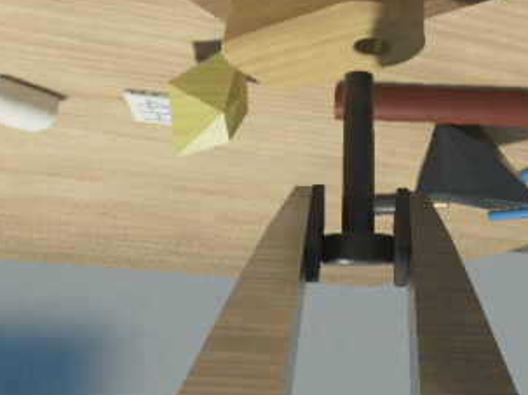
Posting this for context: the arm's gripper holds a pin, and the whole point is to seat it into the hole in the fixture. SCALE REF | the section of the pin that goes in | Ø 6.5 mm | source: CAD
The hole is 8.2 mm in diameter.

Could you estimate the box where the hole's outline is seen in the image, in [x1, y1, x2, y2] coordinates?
[354, 39, 390, 57]

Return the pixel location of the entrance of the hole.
x=372, y=48

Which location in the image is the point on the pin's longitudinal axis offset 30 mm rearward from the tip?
x=358, y=219

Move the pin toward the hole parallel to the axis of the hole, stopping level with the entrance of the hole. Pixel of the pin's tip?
x=360, y=48

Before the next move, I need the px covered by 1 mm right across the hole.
4.5

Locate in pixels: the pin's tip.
x=358, y=76

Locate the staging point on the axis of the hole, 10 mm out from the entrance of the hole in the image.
x=370, y=89

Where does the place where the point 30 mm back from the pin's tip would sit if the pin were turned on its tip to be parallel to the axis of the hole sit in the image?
x=351, y=216

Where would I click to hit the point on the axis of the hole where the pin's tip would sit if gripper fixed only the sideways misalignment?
x=371, y=75

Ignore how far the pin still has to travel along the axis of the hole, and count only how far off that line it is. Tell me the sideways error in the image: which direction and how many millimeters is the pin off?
Left, 2.7 mm

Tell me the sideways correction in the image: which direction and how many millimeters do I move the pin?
Right, 2.7 mm

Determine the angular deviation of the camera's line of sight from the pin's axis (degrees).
69 degrees

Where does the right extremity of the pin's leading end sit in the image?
x=373, y=76

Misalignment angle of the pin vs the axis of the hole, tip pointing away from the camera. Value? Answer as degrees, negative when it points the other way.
-5

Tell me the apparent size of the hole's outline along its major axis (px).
37 px

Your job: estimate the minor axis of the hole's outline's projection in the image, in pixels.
18 px

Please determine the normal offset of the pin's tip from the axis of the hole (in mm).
2.7 mm
